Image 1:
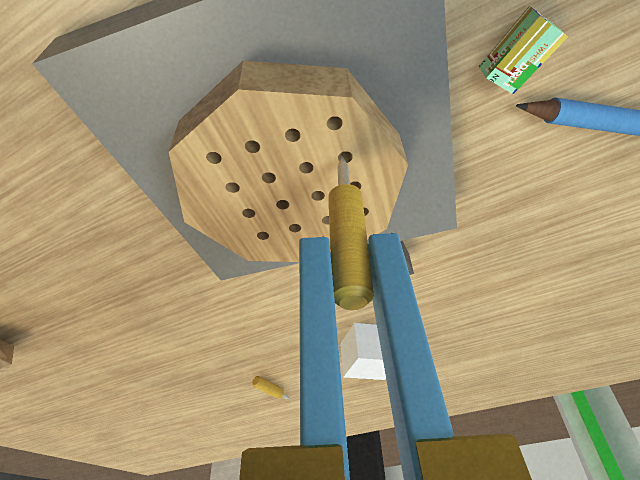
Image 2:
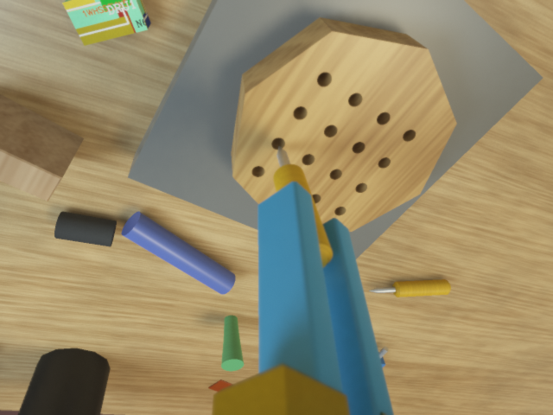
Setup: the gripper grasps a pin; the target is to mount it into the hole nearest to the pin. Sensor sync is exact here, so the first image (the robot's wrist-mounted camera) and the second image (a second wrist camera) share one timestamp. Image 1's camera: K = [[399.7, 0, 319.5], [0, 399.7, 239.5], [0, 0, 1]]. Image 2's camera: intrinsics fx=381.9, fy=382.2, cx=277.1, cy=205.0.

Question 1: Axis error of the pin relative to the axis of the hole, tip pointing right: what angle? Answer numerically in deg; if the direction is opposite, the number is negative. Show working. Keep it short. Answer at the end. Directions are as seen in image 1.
Tip at (342, 156)
50 mm back along its center line: (349, 258)
If it were straight, that would be at (355, 257)
The difference has a component of 5.4 px left
At about 3.23 px/mm, that's 5.4 / 3.23 = 1.7 mm
Its rear end leans asin(1.7 / 50) = 2° that way, so its tip points right
Answer: 2
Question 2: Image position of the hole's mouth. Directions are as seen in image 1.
(345, 157)
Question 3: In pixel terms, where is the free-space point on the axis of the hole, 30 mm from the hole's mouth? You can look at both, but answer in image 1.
(352, 211)
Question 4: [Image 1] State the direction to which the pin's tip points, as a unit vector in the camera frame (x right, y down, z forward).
[-0.01, -0.76, 0.65]
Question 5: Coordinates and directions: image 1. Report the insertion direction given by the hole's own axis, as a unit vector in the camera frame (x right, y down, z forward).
[-0.05, -0.76, 0.65]
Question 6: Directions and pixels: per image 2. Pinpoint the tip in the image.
(279, 146)
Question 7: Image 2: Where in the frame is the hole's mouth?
(278, 143)
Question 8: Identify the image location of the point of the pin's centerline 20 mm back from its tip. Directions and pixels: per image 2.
(287, 173)
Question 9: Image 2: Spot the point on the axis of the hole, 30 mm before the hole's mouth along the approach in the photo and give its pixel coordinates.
(288, 184)
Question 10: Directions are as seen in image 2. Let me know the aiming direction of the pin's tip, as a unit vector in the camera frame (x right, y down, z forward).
[-0.15, -0.63, 0.76]
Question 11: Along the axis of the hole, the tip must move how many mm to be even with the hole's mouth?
0.2 mm
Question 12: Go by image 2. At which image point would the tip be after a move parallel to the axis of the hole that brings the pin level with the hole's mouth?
(279, 146)
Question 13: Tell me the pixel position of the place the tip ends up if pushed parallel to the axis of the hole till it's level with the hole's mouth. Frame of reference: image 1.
(342, 156)
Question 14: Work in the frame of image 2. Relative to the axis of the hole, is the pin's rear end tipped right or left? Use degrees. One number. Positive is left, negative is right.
-1
